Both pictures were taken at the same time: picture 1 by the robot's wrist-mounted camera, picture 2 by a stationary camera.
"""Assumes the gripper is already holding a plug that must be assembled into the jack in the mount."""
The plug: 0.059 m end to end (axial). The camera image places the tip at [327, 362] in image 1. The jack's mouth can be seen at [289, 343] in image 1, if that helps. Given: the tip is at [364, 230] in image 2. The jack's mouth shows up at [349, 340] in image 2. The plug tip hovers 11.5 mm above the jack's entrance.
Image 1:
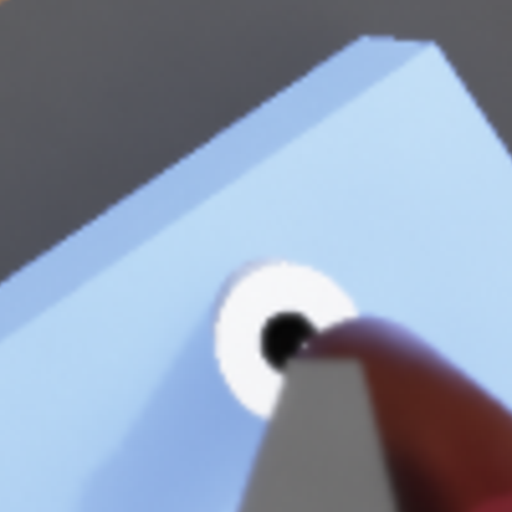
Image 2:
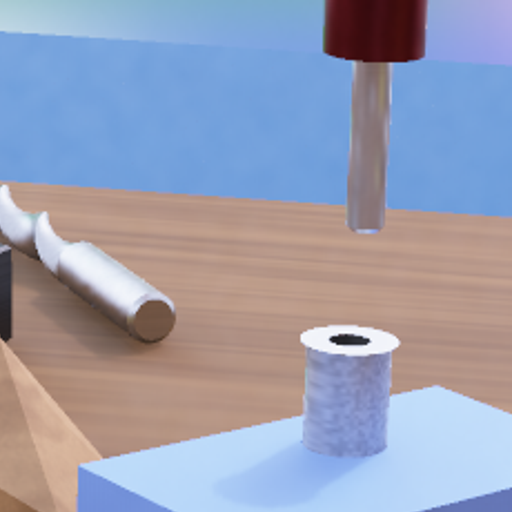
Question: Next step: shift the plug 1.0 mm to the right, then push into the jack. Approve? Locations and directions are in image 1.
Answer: No. That move goes the wrong way. Move the plug 1.0 mm to the left. Then slide it straight in.

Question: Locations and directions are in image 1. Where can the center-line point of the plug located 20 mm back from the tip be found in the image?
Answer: [375, 416]

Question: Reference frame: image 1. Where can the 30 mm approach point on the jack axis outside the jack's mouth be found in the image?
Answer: [353, 418]

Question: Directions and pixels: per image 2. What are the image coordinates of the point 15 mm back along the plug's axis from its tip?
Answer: [372, 82]

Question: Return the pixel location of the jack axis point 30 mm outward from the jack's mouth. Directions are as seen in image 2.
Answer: [364, 48]

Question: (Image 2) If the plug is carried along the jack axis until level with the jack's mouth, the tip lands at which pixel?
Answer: [359, 339]

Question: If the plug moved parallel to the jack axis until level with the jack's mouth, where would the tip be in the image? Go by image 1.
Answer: [304, 337]

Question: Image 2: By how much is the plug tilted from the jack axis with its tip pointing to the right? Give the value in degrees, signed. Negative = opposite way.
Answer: 0
